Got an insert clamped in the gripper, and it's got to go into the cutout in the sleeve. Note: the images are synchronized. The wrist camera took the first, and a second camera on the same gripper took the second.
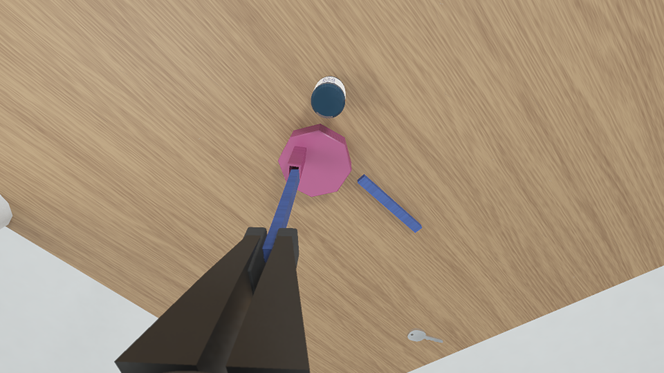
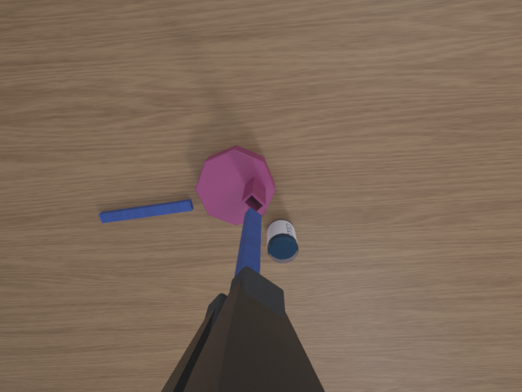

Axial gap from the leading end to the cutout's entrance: 9.0 mm
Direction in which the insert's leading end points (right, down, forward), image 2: [0.01, -0.36, 0.93]
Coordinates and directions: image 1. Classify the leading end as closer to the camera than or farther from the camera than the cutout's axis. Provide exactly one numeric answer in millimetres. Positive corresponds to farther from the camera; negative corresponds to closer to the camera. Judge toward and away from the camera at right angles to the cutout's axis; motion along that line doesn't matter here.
-3.2
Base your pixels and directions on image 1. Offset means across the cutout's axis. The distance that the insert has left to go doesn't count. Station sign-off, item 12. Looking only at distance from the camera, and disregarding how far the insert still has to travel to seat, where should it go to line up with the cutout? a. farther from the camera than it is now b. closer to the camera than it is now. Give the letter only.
a
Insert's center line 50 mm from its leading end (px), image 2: (249, 257)
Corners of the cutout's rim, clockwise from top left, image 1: (289, 165), (298, 166), (297, 179), (288, 178)
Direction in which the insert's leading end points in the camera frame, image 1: [0.04, -0.49, 0.87]
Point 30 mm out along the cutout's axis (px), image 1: (287, 191)
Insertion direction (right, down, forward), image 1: [0.04, -0.48, 0.87]
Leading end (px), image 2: (253, 214)
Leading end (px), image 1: (295, 175)
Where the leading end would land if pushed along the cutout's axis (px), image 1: (297, 170)
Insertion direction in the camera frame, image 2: [0.01, -0.36, 0.93]
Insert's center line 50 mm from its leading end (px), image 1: (283, 212)
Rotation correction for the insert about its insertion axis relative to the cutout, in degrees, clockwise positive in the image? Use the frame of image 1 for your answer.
+7
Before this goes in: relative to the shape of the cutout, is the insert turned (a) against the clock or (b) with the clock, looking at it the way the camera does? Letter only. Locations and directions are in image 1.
a
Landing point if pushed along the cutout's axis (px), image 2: (253, 208)
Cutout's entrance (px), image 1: (293, 172)
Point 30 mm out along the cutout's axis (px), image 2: (251, 223)
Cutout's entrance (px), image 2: (253, 203)
